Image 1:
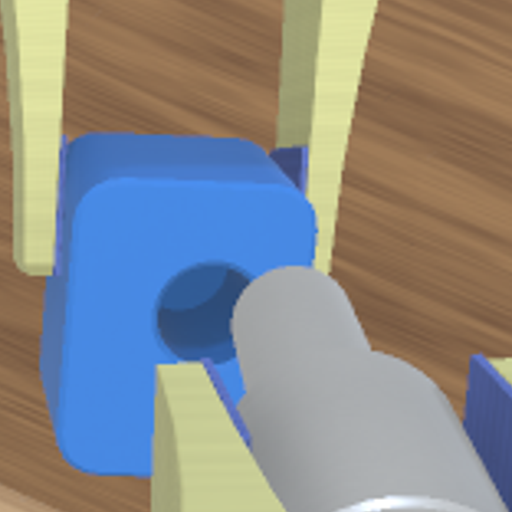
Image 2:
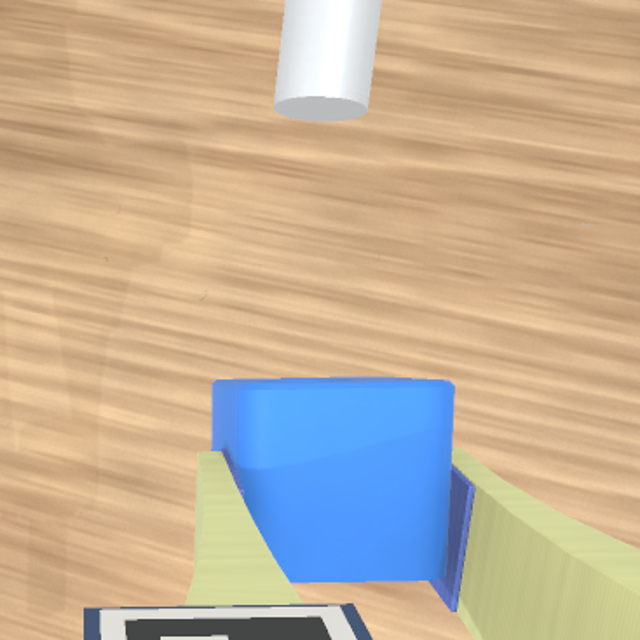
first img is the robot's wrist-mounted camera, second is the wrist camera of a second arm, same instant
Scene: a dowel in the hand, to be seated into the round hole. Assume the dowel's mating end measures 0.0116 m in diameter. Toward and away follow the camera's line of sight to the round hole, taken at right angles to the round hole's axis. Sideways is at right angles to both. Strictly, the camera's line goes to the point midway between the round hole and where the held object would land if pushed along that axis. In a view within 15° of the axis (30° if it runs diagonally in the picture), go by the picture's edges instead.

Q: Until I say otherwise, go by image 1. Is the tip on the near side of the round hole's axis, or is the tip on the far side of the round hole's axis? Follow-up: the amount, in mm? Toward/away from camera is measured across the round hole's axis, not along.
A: 7.5 mm to the near side
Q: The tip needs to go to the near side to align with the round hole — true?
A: no
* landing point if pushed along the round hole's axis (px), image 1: (230, 233)
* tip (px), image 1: (291, 323)
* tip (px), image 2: (320, 109)
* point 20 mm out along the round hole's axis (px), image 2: (308, 234)
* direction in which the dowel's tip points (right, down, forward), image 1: [0.08, -0.38, 0.92]
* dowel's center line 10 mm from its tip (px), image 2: (330, 24)
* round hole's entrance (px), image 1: (210, 317)
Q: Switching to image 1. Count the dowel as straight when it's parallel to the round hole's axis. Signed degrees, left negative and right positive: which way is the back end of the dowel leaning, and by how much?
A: -5°
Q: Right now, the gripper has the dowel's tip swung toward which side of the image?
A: Right
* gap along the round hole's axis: 34.0 mm
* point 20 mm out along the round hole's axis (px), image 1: (241, 374)
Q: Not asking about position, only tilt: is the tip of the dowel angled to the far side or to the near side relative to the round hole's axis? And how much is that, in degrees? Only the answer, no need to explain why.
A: 3° to the far side
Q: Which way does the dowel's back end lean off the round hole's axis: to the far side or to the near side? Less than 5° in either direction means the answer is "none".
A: none
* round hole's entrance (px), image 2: (305, 380)
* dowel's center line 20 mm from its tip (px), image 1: (315, 392)
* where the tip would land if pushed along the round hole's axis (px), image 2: (314, 382)
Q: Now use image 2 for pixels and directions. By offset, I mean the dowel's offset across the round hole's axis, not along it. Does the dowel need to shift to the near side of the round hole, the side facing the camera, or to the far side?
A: far
